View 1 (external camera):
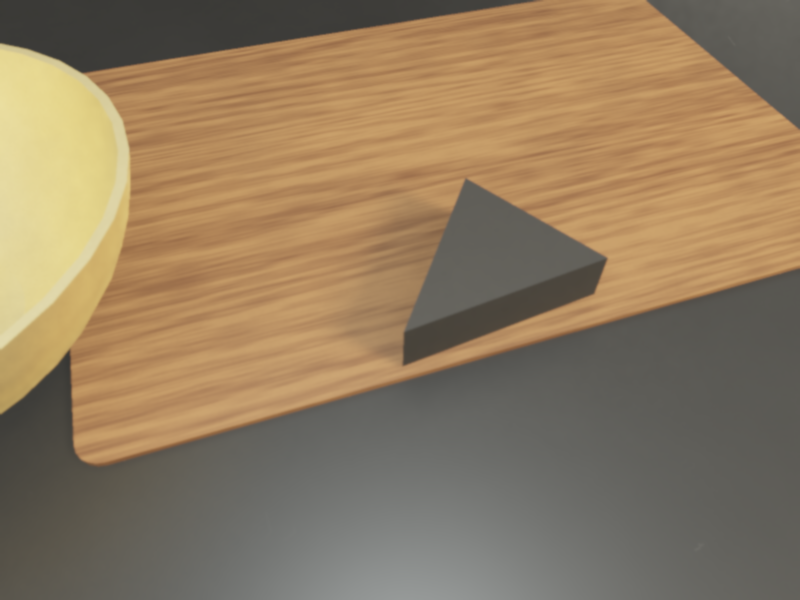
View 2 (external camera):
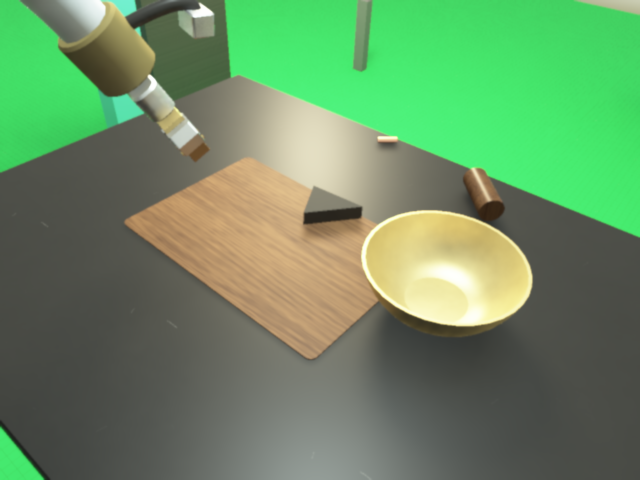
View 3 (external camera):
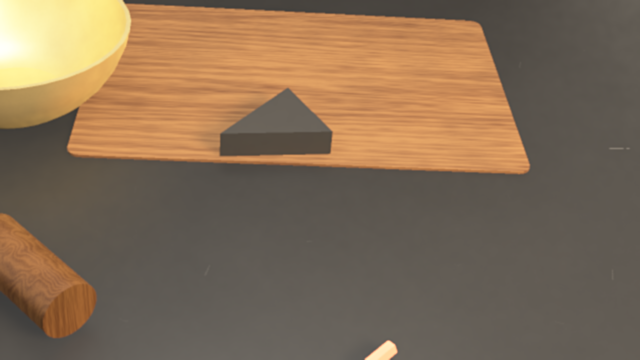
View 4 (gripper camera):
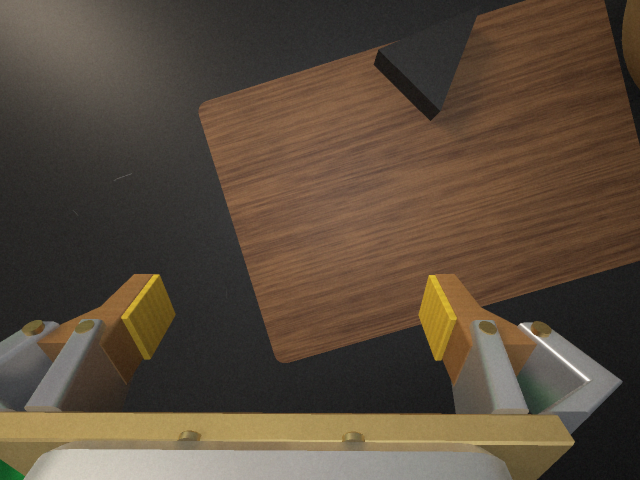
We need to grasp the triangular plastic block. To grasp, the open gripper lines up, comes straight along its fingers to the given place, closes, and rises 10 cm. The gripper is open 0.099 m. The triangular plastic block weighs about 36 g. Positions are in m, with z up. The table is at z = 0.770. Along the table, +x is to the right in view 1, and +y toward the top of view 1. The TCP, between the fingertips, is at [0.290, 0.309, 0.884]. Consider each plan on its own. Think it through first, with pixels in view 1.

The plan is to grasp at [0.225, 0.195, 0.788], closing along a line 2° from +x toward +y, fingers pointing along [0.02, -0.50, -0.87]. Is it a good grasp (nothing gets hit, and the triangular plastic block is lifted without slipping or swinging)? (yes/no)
Open fingertips: [398, 188] and [660, 184]
Their height above the table: 0.018 m
Way in: clear.
The fingers overlap it by 0.003 m from their tips.
They meet a corner or a slope.
That's too steep for friction to hold.
Answer: no

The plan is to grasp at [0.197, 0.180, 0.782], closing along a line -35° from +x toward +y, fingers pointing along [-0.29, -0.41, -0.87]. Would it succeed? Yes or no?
Open fingertips: [350, 173] and [581, 285]
Their height above the table: 0.012 m
Way in: a finger hits the triangular plastic block at [599, 254].
Answer: No

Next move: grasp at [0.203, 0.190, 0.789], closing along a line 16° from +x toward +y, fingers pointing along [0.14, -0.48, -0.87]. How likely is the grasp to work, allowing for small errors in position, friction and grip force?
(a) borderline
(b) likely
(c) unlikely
Open fingertips: [342, 216] and [596, 170]
Their height above the table: 0.019 m
Way in: clear.
The fingers overlap it by 0.004 m from their tips.
They meet a corner or a slope.
That's too steep for friction to hold.
Answer: c

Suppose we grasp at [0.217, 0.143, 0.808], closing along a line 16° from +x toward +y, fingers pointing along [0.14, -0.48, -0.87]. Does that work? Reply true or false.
Open fingertips: [375, 282] and [681, 220]
Their height above the table: 0.038 m
Way in: clear.
Between the pads: nothing. They close 0.016 m short of it.
Answer: false
